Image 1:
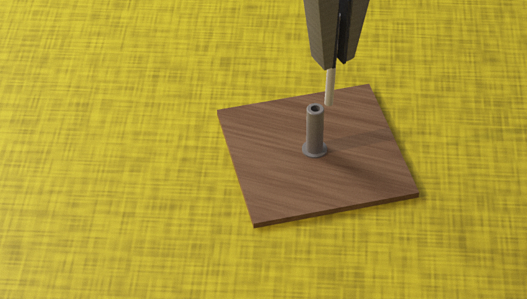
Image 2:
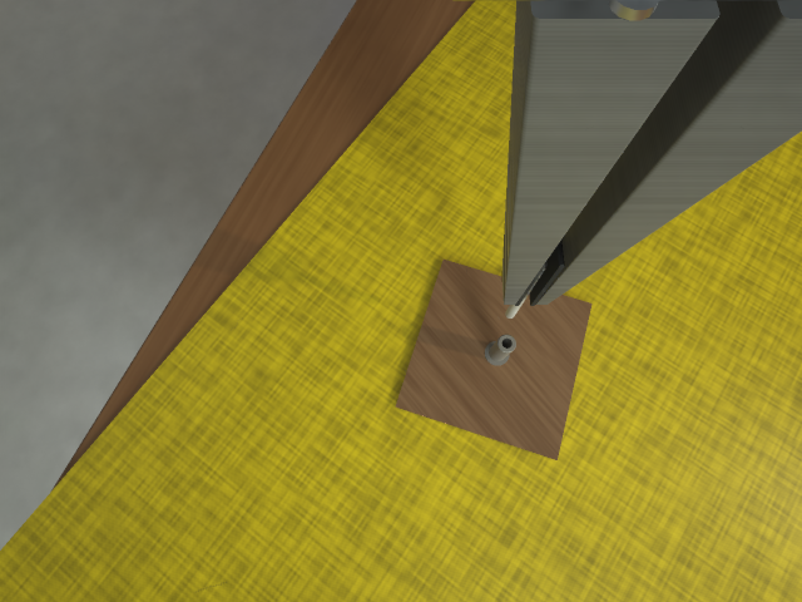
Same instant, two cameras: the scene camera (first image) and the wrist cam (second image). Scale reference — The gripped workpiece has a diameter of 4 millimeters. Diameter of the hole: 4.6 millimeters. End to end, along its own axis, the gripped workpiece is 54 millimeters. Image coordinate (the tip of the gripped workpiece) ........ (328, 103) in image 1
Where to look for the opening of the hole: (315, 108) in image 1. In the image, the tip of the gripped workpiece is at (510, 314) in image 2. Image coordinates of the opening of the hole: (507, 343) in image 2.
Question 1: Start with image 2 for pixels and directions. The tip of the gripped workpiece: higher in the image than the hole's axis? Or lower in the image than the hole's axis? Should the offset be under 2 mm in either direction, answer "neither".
Higher

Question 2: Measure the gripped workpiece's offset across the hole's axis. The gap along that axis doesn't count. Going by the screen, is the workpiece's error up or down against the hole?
The error is up on the screen.
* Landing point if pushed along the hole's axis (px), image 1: (328, 121)
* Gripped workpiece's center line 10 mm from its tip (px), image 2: (514, 306)
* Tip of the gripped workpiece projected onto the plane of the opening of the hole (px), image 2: (505, 320)
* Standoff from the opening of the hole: 11 mm
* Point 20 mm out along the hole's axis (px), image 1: (316, 76)
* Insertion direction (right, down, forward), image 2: [0.00, 0.28, 0.96]
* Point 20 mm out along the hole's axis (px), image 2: (516, 333)
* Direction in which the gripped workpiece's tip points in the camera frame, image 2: [0.01, 0.33, 0.94]
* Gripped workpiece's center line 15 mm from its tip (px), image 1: (330, 79)
